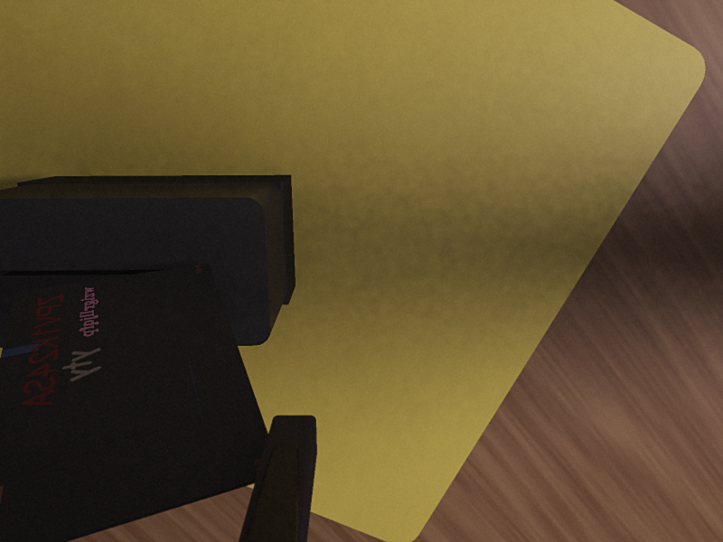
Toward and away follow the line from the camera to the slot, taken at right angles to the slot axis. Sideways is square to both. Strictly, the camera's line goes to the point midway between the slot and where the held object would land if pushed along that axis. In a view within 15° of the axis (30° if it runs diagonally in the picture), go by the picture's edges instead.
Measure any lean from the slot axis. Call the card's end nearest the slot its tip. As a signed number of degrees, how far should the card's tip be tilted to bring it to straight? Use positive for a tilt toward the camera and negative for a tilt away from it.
+13°

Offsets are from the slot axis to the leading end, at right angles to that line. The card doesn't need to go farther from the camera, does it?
Yes, it does.

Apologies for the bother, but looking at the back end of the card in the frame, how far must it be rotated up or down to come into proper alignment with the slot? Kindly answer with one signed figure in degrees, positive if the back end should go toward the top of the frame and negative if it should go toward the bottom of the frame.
+25°

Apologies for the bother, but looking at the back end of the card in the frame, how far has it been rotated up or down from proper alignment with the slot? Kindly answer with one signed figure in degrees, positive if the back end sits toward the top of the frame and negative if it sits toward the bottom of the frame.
-25°

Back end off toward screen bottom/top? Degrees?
Toward screen bottom, 25°
